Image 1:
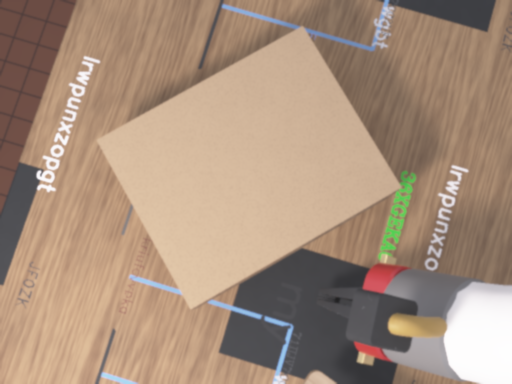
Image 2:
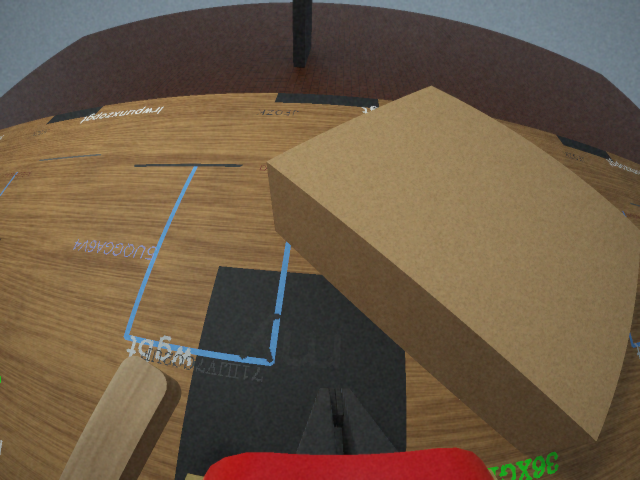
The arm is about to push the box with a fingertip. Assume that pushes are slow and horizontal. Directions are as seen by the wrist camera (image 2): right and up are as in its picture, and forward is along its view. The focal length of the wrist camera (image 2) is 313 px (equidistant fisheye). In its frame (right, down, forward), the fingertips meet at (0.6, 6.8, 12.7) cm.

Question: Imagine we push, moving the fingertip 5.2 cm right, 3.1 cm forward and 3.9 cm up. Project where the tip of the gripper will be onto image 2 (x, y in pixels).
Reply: (430, 295)

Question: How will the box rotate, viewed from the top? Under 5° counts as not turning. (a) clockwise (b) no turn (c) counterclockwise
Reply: b
